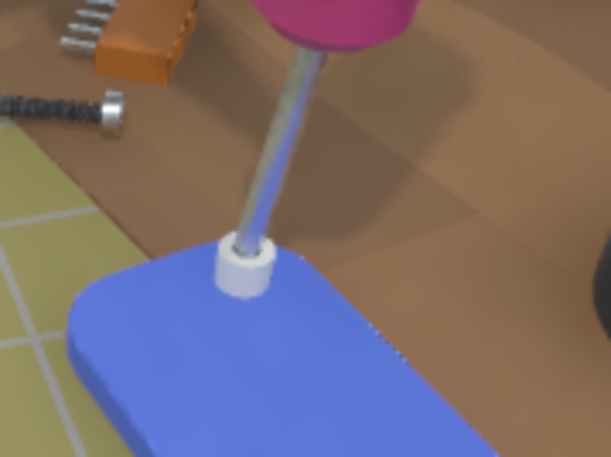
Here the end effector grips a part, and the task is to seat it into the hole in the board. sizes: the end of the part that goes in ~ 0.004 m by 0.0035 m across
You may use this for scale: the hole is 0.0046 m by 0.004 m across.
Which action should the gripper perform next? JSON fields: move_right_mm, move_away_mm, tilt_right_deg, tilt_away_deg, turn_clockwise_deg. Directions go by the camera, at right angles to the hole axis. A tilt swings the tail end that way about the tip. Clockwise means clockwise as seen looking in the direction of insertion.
{"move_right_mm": 0.1, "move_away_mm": 0.2, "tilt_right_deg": -6, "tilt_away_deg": 0, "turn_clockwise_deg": 0}
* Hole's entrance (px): [247, 248]
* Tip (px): [246, 247]
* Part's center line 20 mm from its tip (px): [284, 133]
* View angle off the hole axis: 50°
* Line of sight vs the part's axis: 51°
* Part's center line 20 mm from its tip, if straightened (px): [268, 131]
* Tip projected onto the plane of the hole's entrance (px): [246, 249]
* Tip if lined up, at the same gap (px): [247, 247]
